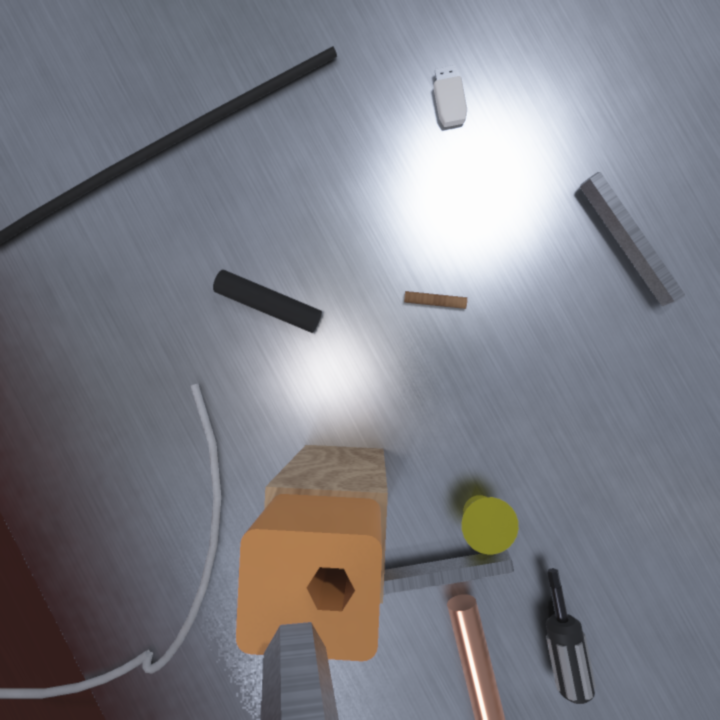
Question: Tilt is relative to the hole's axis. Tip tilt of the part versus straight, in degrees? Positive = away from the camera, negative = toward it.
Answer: +3°
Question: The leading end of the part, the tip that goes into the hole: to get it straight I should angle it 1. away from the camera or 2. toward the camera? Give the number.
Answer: 2
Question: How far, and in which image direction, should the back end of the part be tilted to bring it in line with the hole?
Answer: 13° to the left
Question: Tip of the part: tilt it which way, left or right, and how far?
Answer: 13° to the right
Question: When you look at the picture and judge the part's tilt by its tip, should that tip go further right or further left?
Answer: The tip should go further right.
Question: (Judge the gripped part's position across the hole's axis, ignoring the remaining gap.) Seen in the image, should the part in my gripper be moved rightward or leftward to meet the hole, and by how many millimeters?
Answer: Rightward, 6.0 mm
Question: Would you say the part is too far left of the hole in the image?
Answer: Yes
